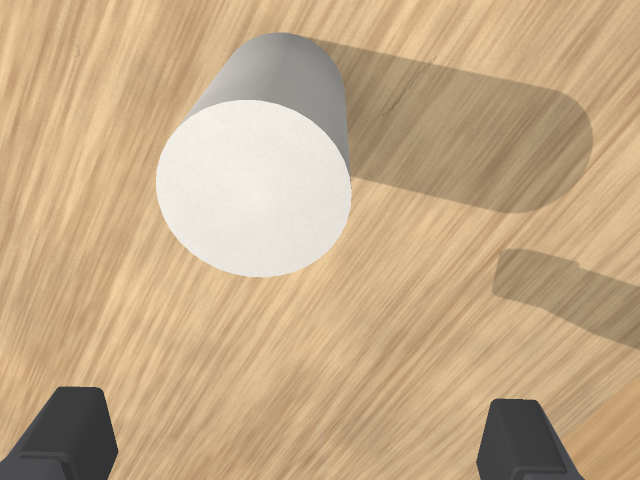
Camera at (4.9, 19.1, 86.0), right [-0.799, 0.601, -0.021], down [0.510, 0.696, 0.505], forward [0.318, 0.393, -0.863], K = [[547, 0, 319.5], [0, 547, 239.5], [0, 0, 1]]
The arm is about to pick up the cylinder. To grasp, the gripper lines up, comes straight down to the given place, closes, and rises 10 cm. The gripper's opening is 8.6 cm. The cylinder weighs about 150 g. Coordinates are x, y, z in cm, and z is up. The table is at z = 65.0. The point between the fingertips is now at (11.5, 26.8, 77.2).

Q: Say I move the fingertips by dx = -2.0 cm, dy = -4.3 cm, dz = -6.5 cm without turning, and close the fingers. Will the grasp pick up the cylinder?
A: Yes.

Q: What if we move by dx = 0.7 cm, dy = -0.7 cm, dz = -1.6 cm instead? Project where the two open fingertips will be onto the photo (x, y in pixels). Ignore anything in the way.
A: (94, 366) and (429, 376)

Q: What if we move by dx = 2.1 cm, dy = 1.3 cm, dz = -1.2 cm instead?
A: (109, 443) and (424, 452)

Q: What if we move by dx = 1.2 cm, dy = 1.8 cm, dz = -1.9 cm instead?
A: (155, 421) and (459, 430)
